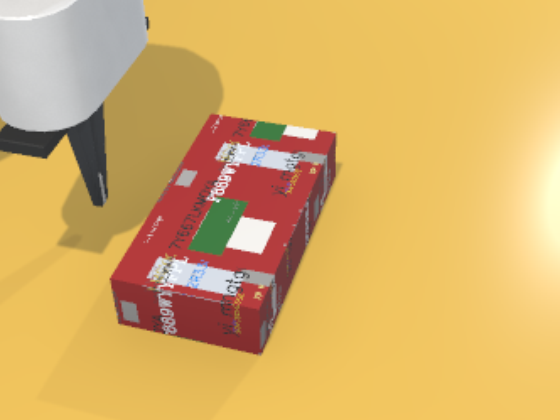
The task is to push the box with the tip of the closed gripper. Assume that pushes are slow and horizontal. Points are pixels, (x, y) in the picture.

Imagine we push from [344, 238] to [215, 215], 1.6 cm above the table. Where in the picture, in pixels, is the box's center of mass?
[233, 222]

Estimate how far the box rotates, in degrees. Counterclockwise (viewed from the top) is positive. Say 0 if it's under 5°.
0
